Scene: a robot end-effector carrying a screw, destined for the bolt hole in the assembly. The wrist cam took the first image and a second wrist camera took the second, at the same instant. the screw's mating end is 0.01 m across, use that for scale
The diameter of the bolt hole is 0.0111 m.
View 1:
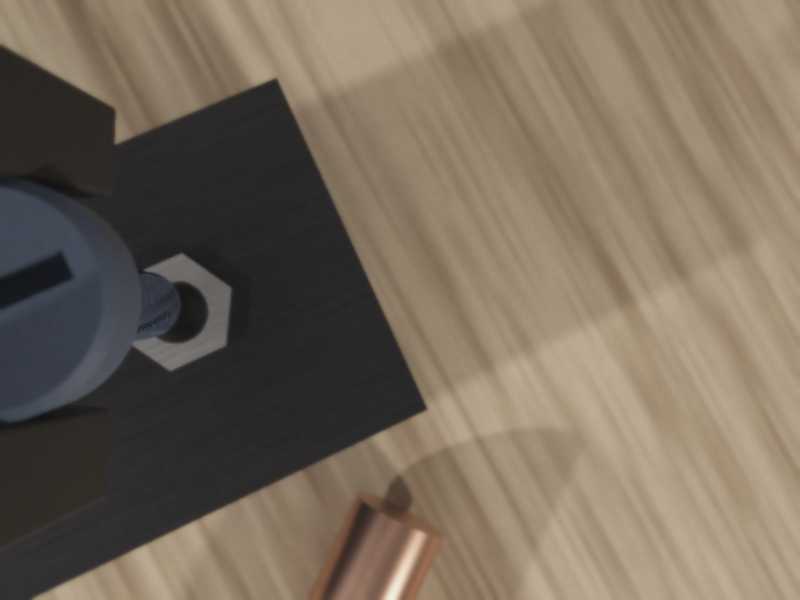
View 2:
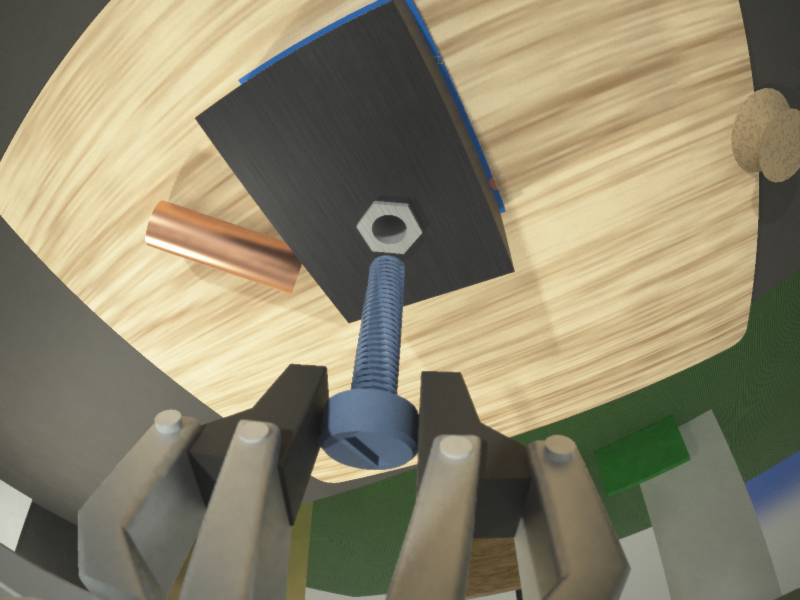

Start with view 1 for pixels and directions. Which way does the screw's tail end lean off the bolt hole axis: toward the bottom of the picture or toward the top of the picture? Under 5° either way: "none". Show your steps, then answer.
Tip at (146, 305)
30 mm back along its center line: (84, 302)
If it were straight, that would be at (83, 304)
The difference has a component of 2.0 px toward the top of the picture
At about 9.31 px/mm, that's 2.0 / 9.31 = 0.2 mm
Its tail end leans asin(0.2 / 30) = 0° that way
=> none
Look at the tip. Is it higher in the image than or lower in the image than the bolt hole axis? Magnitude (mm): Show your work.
Tip at (146, 305), bolt hole at (176, 312)
Gap along the axis ≈ 20.0 mm
Pushed straight in, it lands at (172, 305)
Its miss has a component of 6.7 px toward the top of the picture
Scale that way ≈ 5.73 px/mm
Offset = 6.7 / 5.73 = 1.2 mm
=> 1.2 mm higher
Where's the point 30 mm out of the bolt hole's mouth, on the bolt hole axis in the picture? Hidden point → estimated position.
(133, 313)
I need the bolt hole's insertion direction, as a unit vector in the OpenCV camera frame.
[-0.11, 0.01, 0.99]
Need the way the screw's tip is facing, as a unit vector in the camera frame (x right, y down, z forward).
[-0.12, 0.02, 0.99]
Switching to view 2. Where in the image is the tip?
(387, 268)
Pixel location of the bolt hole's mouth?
(389, 229)
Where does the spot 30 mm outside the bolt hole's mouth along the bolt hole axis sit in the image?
(380, 294)
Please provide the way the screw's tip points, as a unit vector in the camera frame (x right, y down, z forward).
[0.05, -0.68, 0.73]
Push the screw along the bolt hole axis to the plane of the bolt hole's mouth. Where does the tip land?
(393, 228)
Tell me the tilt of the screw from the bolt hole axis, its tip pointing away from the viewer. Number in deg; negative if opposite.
0
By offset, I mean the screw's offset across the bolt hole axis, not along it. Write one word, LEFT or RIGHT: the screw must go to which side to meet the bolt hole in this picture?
LEFT
